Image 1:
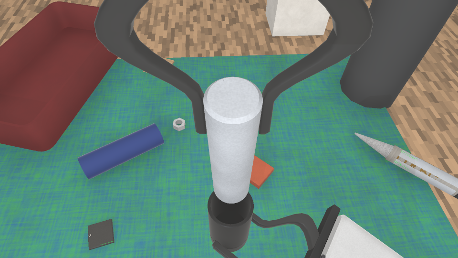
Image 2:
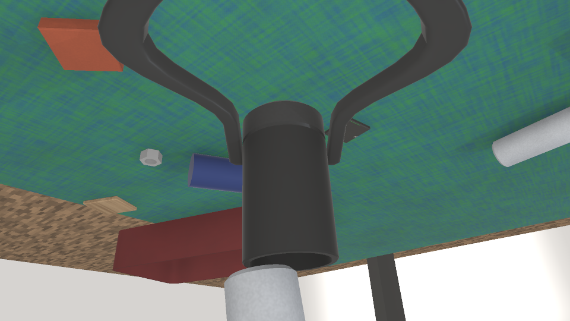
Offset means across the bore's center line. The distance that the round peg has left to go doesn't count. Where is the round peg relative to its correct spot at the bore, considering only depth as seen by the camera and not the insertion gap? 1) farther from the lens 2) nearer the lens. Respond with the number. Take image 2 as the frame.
1
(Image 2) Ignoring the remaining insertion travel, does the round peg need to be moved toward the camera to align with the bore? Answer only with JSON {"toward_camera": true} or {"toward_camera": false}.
{"toward_camera": true}
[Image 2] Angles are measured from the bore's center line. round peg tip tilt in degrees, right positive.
-6
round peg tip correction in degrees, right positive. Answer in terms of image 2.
6
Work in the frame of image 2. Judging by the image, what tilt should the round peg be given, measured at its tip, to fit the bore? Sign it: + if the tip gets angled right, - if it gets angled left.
6°
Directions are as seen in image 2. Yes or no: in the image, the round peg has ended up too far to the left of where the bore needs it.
Yes
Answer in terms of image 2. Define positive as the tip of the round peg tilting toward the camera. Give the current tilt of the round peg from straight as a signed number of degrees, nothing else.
-3
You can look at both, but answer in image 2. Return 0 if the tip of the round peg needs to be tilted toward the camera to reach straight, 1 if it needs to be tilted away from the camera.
0
